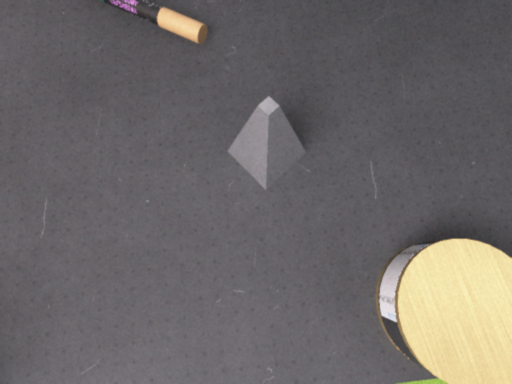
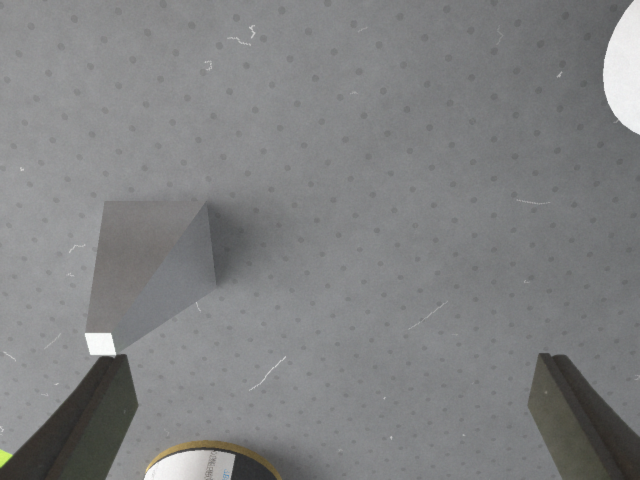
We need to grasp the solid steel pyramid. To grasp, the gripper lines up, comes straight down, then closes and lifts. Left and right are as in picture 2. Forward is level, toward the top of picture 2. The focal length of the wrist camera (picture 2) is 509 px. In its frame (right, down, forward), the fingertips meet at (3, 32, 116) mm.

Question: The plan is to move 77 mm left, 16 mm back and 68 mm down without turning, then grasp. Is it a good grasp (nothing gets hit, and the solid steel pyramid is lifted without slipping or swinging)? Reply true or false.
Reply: true

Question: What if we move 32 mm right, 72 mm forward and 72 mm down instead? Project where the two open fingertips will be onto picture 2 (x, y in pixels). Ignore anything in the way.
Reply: (287, 23) and (600, 18)

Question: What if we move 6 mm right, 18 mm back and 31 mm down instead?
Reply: (198, 356) and (503, 355)

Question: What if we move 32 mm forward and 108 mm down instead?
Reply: (214, 128) and (447, 125)

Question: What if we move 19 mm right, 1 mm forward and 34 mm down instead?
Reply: (239, 296) and (558, 294)
